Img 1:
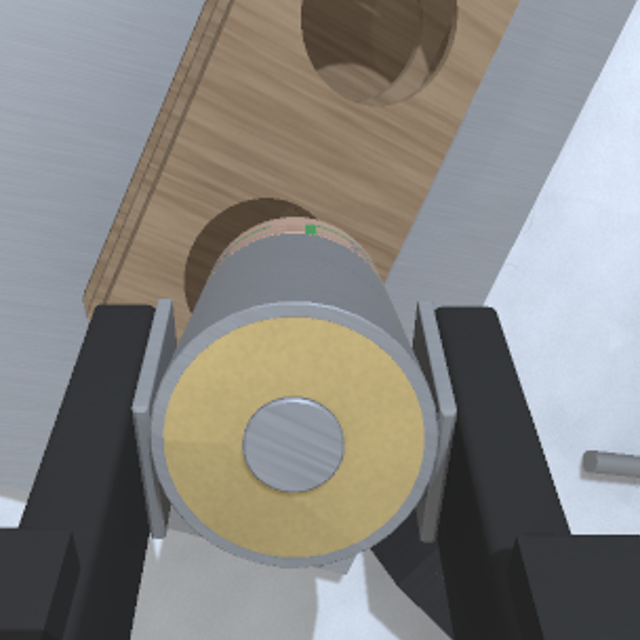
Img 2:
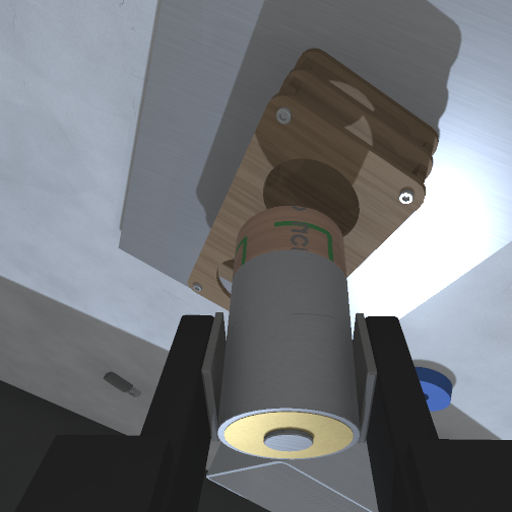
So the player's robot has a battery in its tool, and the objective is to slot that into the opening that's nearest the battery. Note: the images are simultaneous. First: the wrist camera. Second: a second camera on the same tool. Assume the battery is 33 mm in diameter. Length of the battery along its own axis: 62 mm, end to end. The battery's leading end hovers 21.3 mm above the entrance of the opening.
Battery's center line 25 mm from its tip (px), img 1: [294, 346]
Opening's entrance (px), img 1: [263, 278]
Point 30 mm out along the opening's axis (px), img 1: [309, 319]
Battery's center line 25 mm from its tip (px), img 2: [289, 312]
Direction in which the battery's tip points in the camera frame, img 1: [0.02, -0.29, 0.96]
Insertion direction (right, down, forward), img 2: [0.33, -0.78, 0.54]
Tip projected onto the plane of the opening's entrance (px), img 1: [263, 278]
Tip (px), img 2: [289, 247]
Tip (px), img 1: [294, 305]
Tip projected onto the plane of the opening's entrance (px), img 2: [309, 204]
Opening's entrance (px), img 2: [309, 204]
